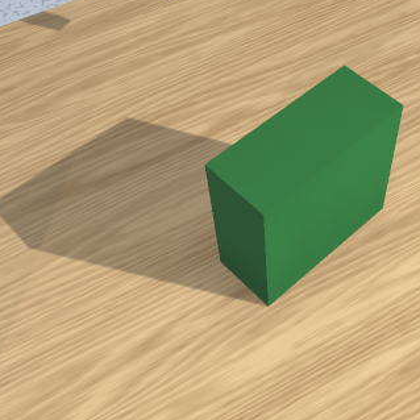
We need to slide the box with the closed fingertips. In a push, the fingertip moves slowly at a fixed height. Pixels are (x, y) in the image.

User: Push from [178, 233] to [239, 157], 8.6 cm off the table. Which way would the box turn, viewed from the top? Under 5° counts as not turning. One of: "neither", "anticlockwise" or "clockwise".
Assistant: clockwise
